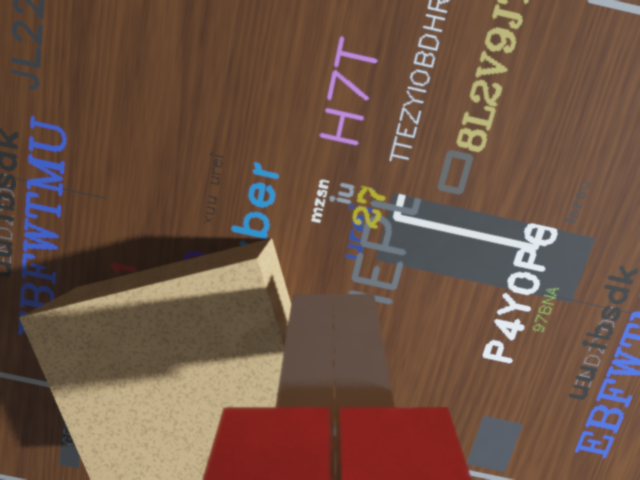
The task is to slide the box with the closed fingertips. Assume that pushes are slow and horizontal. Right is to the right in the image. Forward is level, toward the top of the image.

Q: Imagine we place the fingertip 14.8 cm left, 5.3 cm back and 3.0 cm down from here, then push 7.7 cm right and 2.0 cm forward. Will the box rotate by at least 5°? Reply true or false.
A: false
